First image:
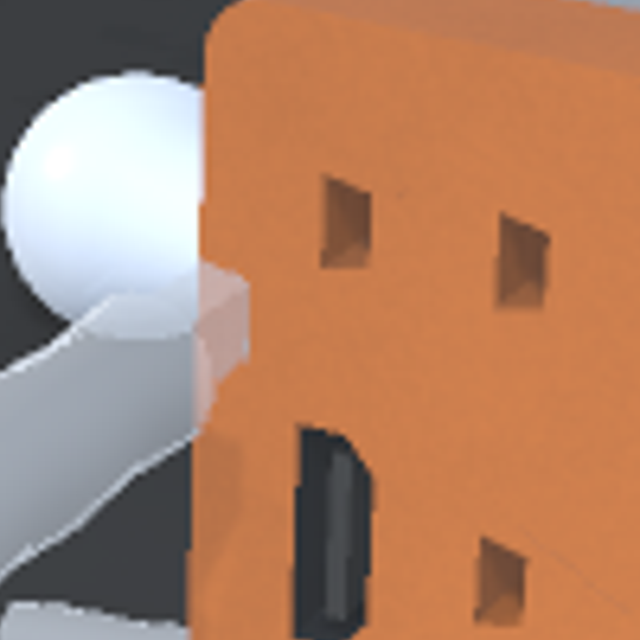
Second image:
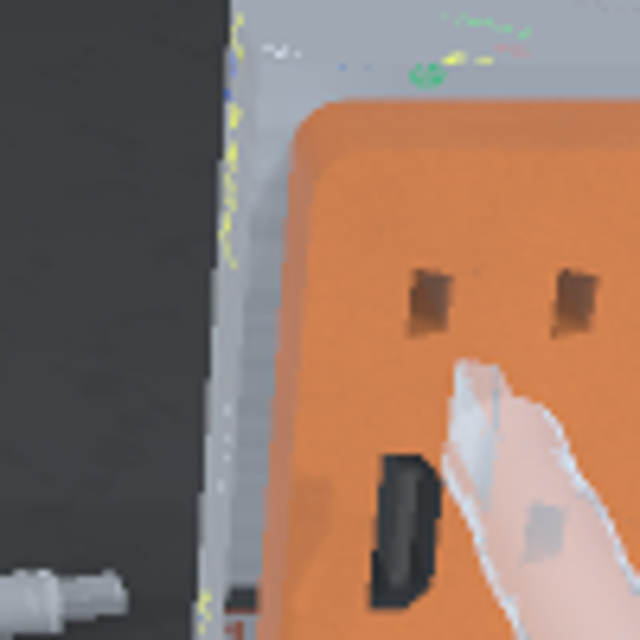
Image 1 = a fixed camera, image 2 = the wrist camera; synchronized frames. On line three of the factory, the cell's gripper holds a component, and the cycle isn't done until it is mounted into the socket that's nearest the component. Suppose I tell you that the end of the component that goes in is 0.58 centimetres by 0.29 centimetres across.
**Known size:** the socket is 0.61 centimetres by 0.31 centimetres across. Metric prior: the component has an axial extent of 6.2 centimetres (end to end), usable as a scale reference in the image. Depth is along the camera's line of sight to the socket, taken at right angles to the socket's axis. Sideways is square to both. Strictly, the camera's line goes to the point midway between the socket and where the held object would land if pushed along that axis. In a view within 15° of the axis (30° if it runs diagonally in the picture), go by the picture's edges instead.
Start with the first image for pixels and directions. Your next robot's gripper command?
It's lined up and straight, so guide it straight in.
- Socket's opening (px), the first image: (346, 227)
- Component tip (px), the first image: (227, 313)
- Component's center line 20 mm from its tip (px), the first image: (39, 448)
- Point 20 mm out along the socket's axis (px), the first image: (181, 345)
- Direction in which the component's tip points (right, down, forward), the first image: [0.40, -0.34, 0.85]
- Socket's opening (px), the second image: (429, 303)
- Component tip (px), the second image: (472, 392)
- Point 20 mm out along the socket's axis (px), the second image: (489, 427)
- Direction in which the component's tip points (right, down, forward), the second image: [0.00, -0.41, 0.91]
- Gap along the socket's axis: 14.8 mm
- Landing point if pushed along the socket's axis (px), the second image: (429, 303)
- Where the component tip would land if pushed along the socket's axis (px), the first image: (346, 227)
